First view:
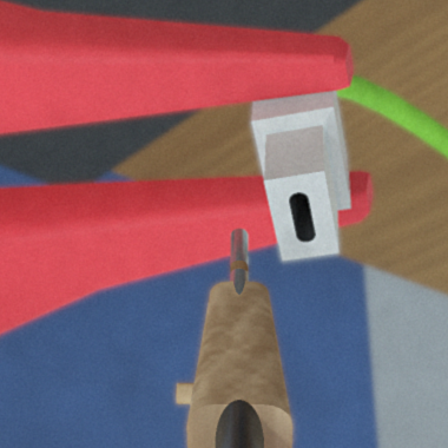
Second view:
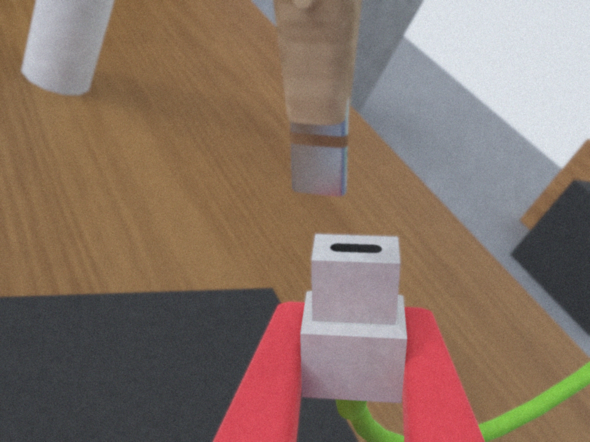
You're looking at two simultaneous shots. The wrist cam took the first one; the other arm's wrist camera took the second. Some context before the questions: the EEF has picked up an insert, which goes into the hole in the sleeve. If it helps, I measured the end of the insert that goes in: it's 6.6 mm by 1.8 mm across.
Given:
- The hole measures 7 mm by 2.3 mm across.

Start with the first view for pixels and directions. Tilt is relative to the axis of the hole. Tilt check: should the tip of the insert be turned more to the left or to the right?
right

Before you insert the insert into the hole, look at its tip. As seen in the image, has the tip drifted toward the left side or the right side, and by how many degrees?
The left side, 2.3 degrees

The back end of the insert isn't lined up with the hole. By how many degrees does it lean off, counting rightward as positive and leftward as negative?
+2.3°

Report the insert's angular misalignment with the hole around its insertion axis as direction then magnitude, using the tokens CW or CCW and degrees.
CW 11.3

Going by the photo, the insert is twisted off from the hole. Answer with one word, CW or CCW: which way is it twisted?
CW

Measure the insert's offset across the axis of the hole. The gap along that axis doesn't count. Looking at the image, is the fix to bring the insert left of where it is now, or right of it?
The fix is to bring it right.

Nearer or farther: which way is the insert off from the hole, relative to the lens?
Nearer

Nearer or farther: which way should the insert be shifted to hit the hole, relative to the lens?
Farther
